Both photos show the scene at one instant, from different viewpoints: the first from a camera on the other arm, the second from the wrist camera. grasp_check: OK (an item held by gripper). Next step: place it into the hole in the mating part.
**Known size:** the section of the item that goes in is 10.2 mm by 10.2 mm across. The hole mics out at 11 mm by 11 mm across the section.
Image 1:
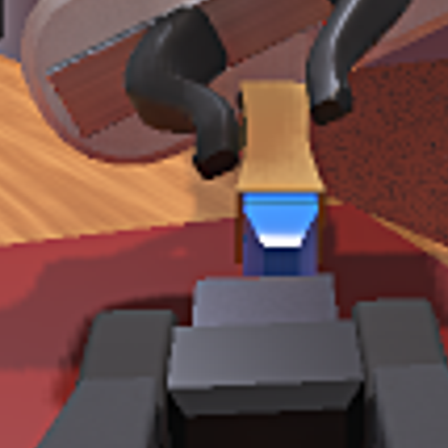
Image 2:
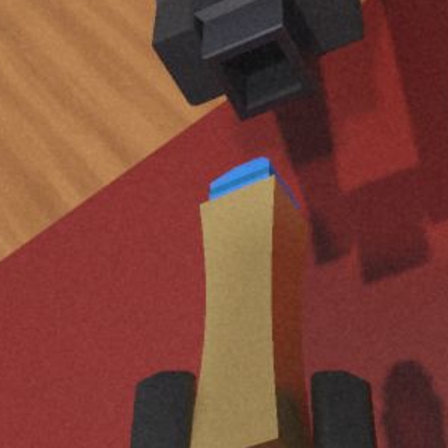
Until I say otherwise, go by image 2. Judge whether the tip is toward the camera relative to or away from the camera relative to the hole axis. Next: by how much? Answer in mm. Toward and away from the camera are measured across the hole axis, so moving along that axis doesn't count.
Away, 3 mm
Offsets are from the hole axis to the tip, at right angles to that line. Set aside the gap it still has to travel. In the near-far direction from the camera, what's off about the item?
It's too far from the camera.
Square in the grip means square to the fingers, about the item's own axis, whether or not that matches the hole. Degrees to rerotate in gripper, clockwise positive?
+28°
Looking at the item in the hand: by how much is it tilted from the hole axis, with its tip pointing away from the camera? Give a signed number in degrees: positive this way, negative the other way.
1
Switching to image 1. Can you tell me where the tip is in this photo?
[281, 261]
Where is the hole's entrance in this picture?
[265, 335]
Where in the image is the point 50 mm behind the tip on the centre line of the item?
[275, 128]
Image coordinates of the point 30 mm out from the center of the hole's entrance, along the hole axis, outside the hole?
[263, 223]
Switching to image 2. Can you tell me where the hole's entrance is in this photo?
[261, 75]
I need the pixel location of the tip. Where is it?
[255, 172]
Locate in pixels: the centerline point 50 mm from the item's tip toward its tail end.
[253, 423]
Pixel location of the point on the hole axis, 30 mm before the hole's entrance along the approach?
[262, 187]
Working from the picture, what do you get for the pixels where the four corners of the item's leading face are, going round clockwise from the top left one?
[234, 167], [261, 156], [275, 177], [248, 188]
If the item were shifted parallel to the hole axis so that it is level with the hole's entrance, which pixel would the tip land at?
[255, 90]
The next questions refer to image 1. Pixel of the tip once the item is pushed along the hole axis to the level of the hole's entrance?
[285, 351]
